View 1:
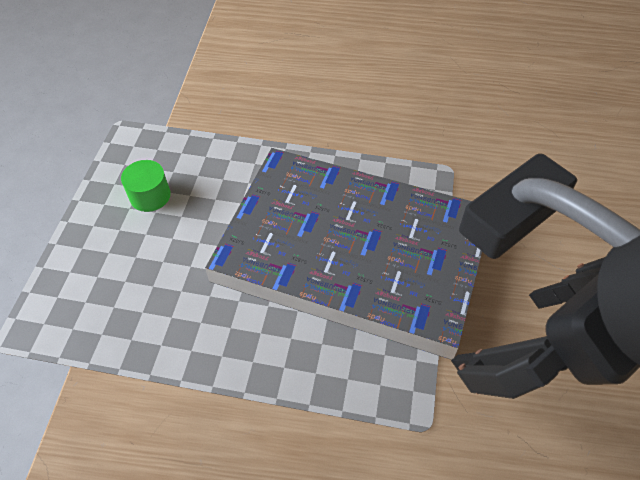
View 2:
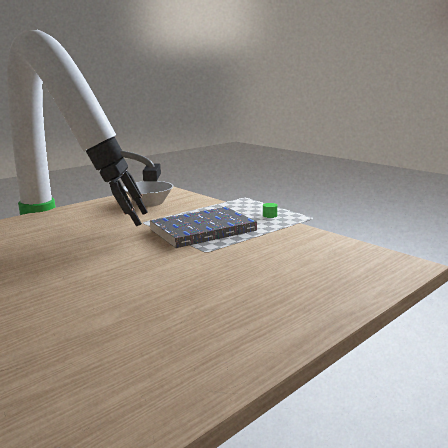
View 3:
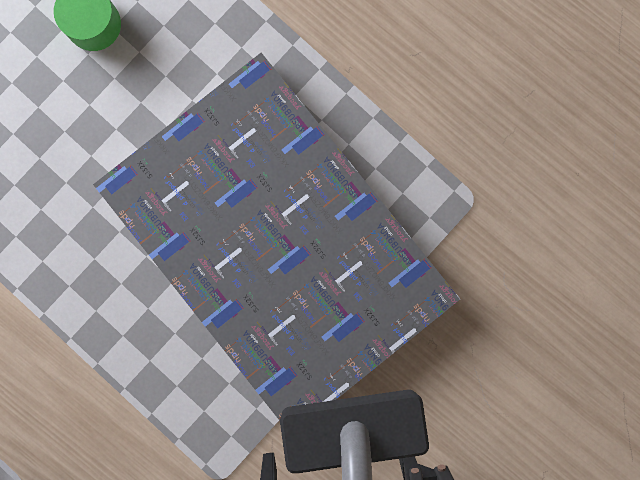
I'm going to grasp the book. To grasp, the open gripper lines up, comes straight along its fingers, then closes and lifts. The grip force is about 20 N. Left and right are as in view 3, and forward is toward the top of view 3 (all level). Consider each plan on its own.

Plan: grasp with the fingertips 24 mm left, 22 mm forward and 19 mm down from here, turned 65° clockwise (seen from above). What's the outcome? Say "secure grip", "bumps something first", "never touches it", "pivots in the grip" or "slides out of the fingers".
bumps something first

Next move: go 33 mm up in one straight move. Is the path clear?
Yes.

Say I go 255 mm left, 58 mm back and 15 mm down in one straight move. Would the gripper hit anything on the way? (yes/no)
yes

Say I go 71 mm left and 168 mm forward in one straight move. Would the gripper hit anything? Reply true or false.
false

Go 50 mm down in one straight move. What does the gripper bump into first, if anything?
The table

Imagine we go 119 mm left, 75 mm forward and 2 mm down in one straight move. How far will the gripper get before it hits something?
All the way
